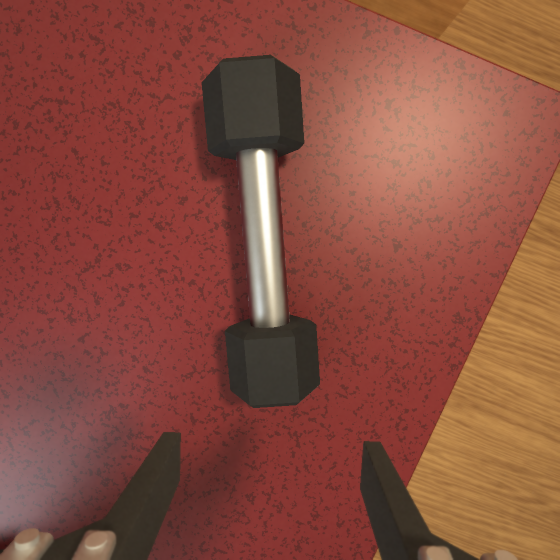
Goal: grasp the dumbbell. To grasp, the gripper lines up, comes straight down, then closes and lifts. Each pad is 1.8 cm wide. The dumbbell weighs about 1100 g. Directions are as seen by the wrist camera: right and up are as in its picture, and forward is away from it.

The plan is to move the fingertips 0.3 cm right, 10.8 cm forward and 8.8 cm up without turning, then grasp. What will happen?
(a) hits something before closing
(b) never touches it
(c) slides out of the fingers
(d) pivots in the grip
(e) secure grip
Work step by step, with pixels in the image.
Open fingertips: (229, 238) and (331, 243)
Their height above the table: 1.0 cm
Way in: clear.
The fingers overlap it by 2.6 cm from their tips.
Width at the pads: 2.5 cm
Once gripped, the pads press on it head-on.
Weight: about 1100 g
Center of mass: (263, 239), 0.1 cm horizontally from the middle of where it's gripped
The pads can hold that.
Answer: e
